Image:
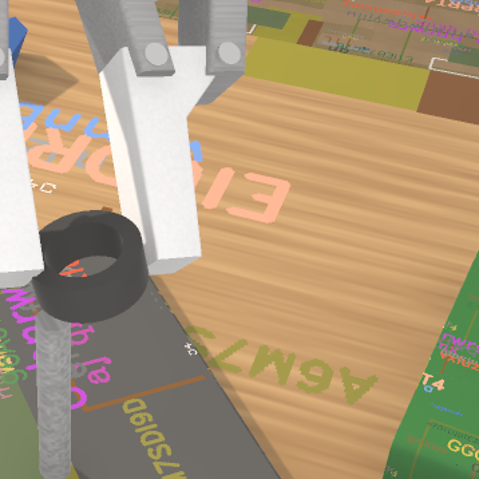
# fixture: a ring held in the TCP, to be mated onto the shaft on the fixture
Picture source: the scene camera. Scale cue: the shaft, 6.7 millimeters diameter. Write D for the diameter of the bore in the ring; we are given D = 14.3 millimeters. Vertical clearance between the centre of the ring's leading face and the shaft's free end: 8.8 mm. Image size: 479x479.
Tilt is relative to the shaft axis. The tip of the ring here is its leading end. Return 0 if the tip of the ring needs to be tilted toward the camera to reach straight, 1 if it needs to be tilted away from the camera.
0
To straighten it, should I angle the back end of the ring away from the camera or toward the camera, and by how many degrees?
Away from the camera, 3 degrees
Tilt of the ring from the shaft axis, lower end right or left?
right
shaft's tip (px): (52, 319)
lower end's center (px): (92, 282)
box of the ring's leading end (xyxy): [35, 243, 149, 324]
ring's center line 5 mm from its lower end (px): (87, 262)
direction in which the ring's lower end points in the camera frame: [0.18, 0.72, 0.67]
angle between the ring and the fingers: 53°
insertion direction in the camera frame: [-0.01, 0.77, 0.64]
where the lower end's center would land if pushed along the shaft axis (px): (91, 318)
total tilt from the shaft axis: 11°
